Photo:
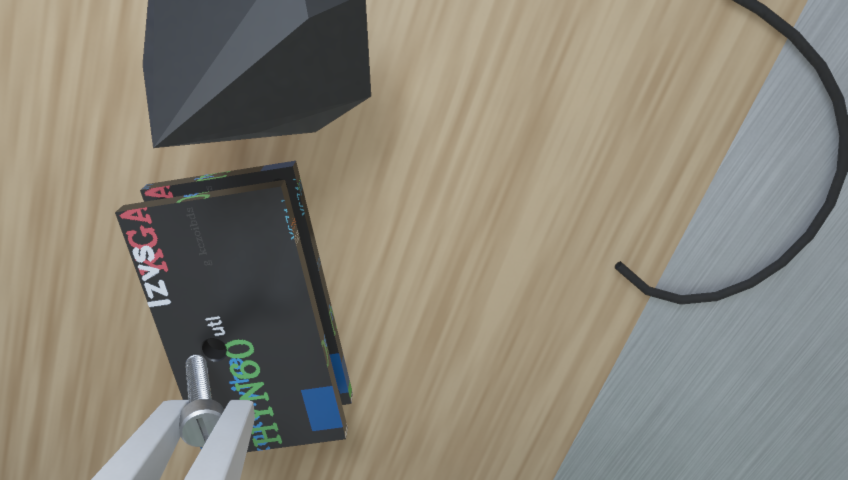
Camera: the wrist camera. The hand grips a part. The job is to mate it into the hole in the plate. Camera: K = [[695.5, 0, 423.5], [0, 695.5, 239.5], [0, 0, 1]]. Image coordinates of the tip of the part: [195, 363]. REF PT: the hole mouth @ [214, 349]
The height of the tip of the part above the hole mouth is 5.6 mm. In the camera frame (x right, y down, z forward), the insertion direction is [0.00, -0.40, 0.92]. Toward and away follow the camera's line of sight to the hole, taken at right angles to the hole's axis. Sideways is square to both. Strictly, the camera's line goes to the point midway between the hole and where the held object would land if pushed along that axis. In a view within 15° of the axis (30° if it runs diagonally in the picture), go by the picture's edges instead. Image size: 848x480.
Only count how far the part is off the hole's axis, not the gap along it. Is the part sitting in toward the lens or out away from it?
out

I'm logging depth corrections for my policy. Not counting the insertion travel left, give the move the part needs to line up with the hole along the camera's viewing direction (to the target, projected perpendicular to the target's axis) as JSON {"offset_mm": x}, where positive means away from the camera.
{"offset_mm": -3}

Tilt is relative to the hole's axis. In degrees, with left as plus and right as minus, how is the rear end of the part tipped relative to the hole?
-17.7°
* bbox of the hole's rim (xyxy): [201, 339, 226, 360]
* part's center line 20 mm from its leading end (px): [200, 403]
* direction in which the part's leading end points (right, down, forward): [-0.34, -0.39, 0.86]
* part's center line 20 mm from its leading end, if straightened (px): [173, 405]
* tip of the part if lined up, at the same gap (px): [208, 360]
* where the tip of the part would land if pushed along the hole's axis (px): [201, 352]
